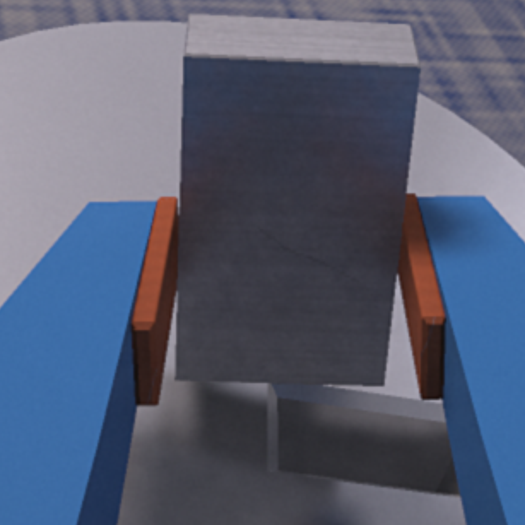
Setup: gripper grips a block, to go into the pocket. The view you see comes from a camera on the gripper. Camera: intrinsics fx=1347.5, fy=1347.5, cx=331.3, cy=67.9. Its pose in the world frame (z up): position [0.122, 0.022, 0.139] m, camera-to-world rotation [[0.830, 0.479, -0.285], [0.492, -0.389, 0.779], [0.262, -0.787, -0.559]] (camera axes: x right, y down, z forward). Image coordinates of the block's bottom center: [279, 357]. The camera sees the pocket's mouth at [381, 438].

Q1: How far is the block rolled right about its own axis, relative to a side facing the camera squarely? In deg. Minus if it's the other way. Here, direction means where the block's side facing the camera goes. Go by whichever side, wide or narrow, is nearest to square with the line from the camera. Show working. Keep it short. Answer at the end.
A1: Across its bottom, its midline runs from [177, 354] to [380, 360]
Square to the camera, that would run from [177, 350] to [381, 363]
So it's rolled about 3° right
Answer: 3
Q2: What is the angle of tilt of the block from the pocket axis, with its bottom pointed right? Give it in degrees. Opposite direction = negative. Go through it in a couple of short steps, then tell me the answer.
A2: Bottom at [279, 357]
30 mm back along its center line: [296, 114]
If it were straight, that would be at [354, 148]
The difference has a component of 69.0 px left
At about 10.28 px/mm, that's 69.0 / 10.28 = 6.7 mm
Its rear end leans asin(6.7 / 30) = 13° that way, so its bottom points right
Answer: 13
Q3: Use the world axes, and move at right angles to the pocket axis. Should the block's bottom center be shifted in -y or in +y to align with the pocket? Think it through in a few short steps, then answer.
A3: Move right ≈ 13.6 mm, along [0.97, 0.24, 0.00]
Move away from the camera ≈ 0.7 mm, along [-0.24, 0.97, 0.00]
y: 13.6 × 0.24 + 0.7 × 0.97 = 3.9 mm
Answer: +y
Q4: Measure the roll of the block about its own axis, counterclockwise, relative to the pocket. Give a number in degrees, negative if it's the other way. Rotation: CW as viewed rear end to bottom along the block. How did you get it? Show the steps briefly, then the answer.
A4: Across its bottom, its midline runs from [177, 354] to [380, 360]
Matched to the pocket, that would run from [177, 355] to [380, 358]
So it's rolled about 1° clockwise
Answer: -1
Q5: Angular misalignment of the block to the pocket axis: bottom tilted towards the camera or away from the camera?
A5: Towards
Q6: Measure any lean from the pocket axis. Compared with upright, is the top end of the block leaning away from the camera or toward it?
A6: away
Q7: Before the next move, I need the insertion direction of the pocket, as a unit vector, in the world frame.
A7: [0.00, 0.00, -1.00]
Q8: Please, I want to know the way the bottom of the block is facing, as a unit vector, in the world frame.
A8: [0.24, -0.03, -0.97]
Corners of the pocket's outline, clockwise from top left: [280, 388], [473, 417], [484, 490], [281, 461]
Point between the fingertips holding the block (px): [287, 229]
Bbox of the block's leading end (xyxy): [174, 327, 384, 388]
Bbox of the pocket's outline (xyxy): [280, 388, 484, 490]
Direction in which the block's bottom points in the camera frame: [-0.07, 0.89, 0.45]
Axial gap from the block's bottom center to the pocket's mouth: 6.3 mm
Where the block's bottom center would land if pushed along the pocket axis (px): [265, 394]
